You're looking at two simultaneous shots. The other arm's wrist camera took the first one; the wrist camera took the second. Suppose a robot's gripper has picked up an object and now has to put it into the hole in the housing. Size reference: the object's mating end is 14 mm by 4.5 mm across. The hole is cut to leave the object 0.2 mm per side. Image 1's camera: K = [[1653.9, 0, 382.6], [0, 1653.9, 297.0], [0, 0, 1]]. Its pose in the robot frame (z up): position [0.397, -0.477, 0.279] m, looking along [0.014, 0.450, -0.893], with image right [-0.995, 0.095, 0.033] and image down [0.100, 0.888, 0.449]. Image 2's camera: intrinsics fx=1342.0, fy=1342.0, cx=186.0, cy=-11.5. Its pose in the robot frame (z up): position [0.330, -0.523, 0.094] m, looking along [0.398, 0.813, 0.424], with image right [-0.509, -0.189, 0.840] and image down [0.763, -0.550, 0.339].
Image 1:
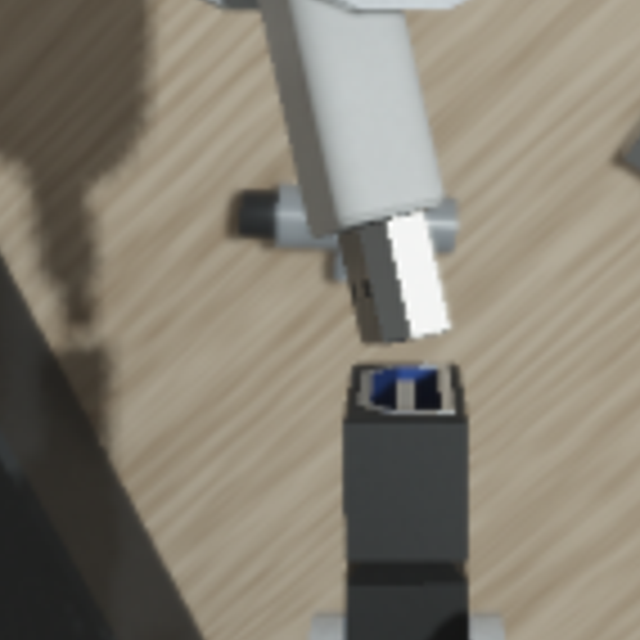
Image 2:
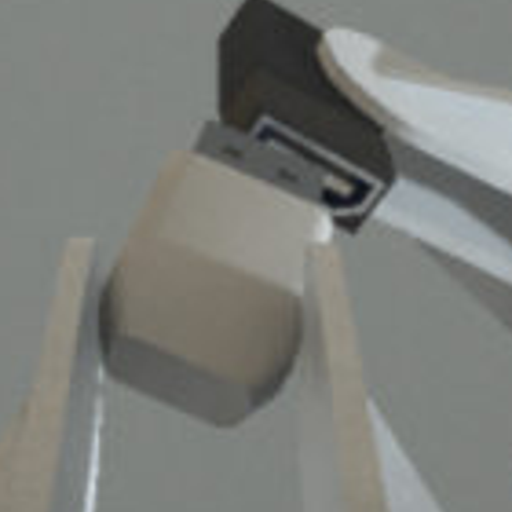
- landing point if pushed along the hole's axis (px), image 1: (400,370)
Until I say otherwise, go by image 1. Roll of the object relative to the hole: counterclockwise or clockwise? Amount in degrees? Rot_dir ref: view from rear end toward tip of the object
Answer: 12 degrees counterclockwise
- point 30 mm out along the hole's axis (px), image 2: (330,332)
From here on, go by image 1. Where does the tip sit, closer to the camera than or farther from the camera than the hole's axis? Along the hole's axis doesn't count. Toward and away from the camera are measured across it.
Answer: farther
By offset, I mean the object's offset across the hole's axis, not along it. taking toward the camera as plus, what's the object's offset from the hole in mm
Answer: -6.1 mm
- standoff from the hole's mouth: 2.4 mm
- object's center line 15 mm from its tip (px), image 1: (357,145)
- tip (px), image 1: (400,338)
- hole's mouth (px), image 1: (405,387)
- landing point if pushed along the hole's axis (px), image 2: (260,147)
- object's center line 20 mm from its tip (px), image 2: (217,272)
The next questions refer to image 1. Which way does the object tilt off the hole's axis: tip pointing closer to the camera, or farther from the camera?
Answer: closer
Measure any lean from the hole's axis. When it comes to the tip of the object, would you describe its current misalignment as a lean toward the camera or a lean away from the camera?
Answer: Toward
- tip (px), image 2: (261,158)
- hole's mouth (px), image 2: (308,171)
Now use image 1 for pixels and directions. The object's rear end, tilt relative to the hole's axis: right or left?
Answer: left
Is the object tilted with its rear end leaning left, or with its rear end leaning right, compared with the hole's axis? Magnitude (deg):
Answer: 12 degrees left
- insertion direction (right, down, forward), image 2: [0.02, -0.35, 0.94]
